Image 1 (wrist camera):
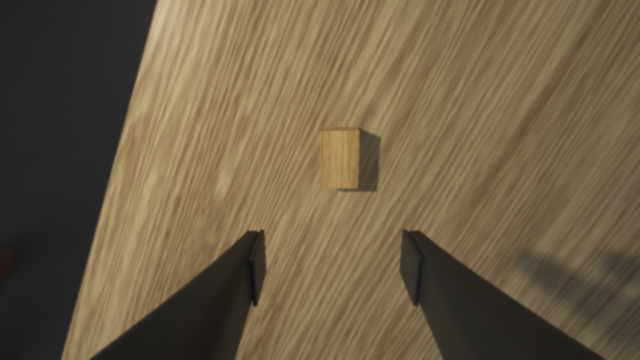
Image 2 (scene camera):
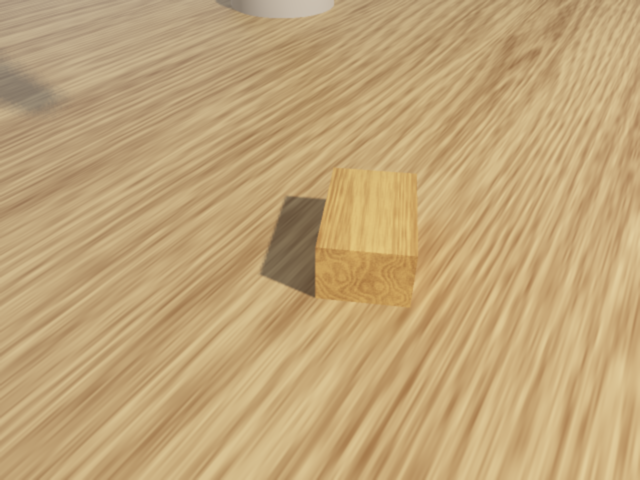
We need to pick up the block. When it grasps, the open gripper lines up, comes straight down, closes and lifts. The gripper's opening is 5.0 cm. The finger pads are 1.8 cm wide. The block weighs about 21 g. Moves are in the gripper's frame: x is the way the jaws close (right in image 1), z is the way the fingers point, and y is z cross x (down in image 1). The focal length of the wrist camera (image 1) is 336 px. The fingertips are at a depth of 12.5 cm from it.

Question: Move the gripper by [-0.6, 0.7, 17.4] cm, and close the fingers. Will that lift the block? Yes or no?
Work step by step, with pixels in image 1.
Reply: Open fingertips: [289, 157] and [347, 157]
Their height above the table: 1.0 cm
Way in: a finger hits the block at [349, 150].
Answer: No
